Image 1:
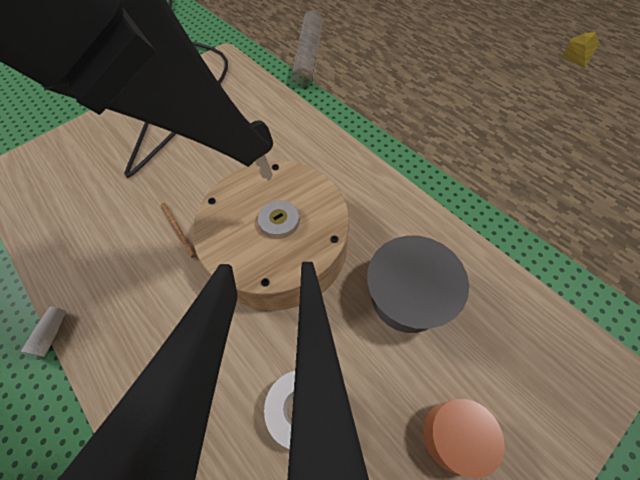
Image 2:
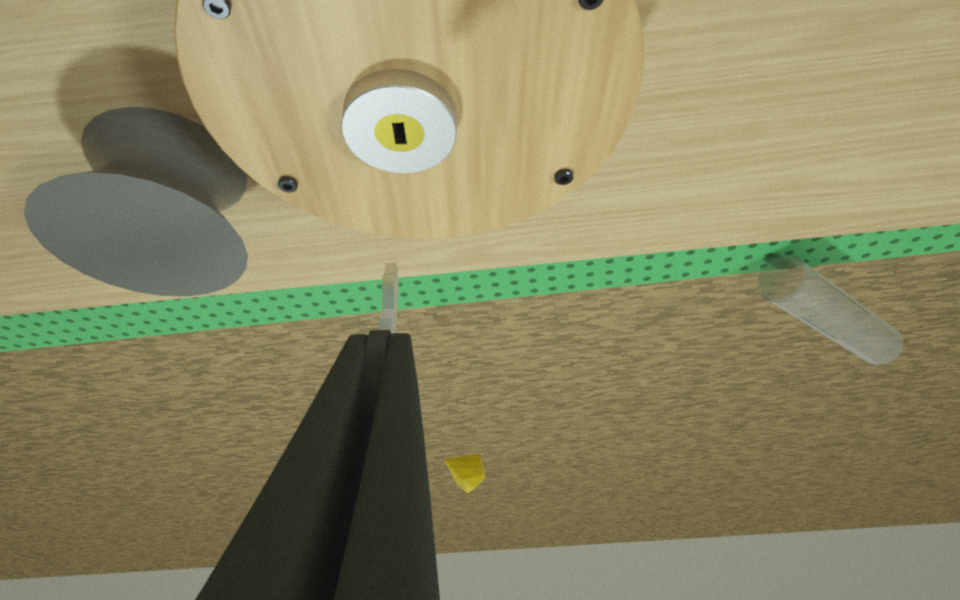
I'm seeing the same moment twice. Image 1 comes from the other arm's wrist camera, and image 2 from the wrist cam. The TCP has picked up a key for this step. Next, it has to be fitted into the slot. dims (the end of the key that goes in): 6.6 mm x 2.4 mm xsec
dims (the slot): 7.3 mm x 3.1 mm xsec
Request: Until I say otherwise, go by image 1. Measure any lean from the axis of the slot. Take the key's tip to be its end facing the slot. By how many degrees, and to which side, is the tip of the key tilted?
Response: 5° to the right
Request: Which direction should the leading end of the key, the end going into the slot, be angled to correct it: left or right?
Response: left
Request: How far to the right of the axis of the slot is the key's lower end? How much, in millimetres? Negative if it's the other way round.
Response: 0.1
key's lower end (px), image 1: [268, 179]
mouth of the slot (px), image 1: [278, 216]
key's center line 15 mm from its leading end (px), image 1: [261, 162]
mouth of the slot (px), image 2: [399, 133]
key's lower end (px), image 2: [391, 265]
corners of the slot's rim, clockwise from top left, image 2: [391, 122], [403, 122], [407, 144], [395, 144]
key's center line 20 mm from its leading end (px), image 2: [386, 343]
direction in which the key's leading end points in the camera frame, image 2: [-0.03, -0.79, 0.61]
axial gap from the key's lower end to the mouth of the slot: 40.4 mm
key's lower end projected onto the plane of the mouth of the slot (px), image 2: [399, 133]
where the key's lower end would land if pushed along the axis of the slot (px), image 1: [278, 216]
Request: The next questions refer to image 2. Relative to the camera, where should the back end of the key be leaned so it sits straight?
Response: Away from the camera
